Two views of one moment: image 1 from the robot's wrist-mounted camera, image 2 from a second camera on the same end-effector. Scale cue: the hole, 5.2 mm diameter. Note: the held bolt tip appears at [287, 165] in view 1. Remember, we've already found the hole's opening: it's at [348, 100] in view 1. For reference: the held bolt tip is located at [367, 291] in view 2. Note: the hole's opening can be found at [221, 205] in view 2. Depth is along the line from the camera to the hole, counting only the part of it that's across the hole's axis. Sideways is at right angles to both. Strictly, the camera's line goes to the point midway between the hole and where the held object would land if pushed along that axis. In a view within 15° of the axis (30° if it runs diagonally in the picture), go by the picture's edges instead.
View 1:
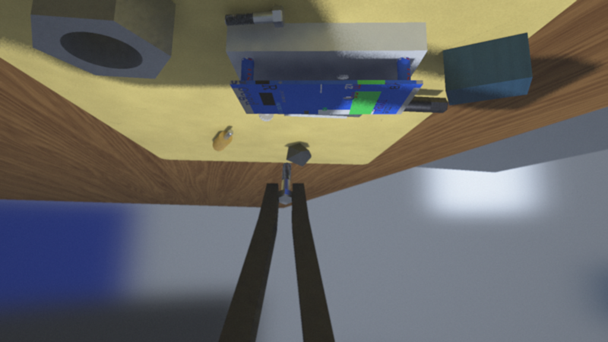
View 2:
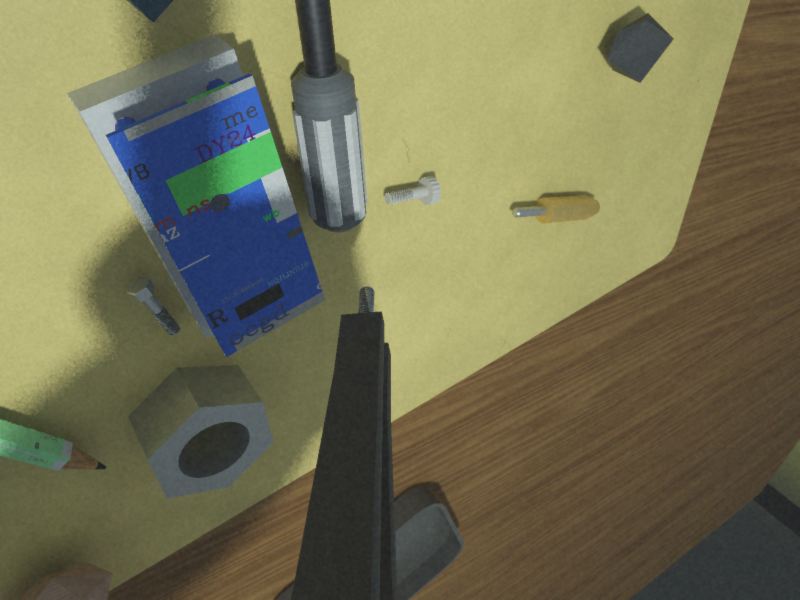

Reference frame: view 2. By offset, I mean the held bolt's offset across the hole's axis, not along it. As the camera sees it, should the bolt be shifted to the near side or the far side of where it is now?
the near side
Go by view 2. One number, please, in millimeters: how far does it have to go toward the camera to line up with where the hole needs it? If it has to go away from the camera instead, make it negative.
+33 mm
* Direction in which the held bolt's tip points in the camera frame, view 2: [0.00, -0.71, 0.71]
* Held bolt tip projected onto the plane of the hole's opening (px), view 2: [322, 246]
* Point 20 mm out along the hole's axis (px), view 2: [256, 245]
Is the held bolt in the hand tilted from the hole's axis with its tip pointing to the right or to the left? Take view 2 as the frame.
Right
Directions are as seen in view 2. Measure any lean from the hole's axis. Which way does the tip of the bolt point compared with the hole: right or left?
Right
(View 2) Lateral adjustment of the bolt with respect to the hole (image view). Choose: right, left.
Left
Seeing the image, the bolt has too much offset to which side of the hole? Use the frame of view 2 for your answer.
The right
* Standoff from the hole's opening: 24 mm
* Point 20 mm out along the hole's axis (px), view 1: [348, 146]
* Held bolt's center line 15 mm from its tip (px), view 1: [285, 188]
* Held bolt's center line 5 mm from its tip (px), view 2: [366, 304]
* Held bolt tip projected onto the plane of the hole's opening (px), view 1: [288, 117]
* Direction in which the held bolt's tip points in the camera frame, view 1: [0.00, -0.71, 0.71]
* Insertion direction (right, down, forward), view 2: [-0.57, -0.54, 0.62]
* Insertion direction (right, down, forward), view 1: [0.01, -0.98, 0.18]
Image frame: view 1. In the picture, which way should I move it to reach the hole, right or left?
right
